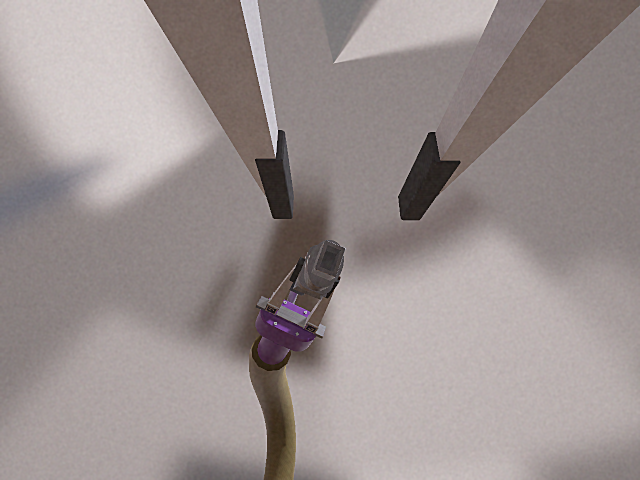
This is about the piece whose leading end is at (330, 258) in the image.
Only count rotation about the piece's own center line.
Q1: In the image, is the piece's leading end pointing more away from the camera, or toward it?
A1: Toward

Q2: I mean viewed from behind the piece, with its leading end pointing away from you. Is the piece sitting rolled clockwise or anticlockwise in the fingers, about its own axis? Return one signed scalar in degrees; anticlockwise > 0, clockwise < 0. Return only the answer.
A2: -4

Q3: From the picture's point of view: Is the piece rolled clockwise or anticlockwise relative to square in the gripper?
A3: Anticlockwise

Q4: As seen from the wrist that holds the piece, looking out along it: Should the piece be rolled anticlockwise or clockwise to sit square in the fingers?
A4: Anticlockwise
